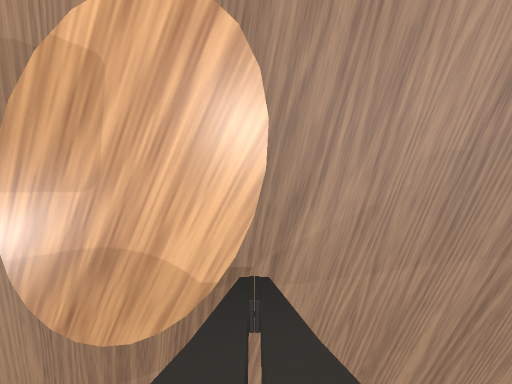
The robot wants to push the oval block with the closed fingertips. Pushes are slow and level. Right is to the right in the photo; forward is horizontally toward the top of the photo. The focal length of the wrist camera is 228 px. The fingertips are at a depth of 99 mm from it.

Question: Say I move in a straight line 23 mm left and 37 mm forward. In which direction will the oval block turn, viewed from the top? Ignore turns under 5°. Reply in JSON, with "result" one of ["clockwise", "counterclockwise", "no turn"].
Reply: {"result": "counterclockwise"}

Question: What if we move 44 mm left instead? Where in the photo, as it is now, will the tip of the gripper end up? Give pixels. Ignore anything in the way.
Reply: (152, 291)

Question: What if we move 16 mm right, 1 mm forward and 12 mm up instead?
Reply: (295, 311)

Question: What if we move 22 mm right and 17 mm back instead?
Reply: (302, 320)

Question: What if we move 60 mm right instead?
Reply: (393, 289)

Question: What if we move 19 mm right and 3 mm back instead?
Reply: (296, 295)

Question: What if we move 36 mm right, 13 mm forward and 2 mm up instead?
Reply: (341, 268)
